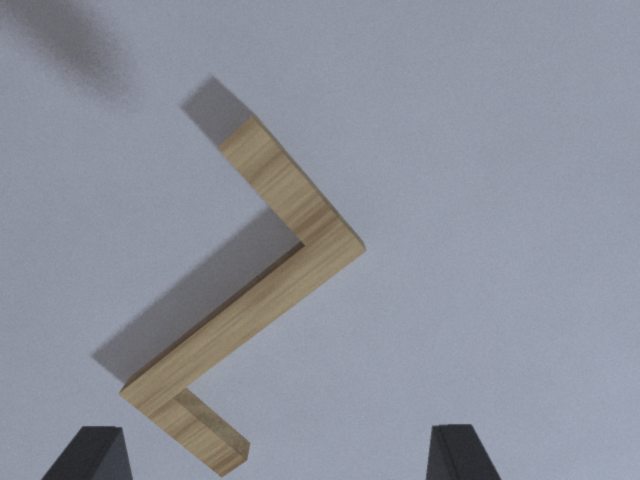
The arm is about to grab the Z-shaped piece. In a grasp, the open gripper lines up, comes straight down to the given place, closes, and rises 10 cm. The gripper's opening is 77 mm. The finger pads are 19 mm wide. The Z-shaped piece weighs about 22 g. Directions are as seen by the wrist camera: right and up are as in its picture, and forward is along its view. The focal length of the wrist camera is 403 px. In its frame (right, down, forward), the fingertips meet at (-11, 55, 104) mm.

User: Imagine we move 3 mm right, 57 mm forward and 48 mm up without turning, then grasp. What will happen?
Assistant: It's held firmly, and lifts cleanly.

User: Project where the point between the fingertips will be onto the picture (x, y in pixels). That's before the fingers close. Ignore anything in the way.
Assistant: (301, 257)

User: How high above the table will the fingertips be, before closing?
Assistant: 4 mm

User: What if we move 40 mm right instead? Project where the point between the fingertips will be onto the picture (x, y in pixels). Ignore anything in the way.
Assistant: (434, 454)

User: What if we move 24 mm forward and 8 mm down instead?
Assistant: (285, 441)

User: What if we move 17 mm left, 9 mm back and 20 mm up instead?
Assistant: (204, 390)

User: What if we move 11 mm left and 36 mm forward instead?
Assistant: (258, 399)

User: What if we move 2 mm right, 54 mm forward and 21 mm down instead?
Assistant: (297, 434)

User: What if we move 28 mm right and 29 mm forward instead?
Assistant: (372, 408)
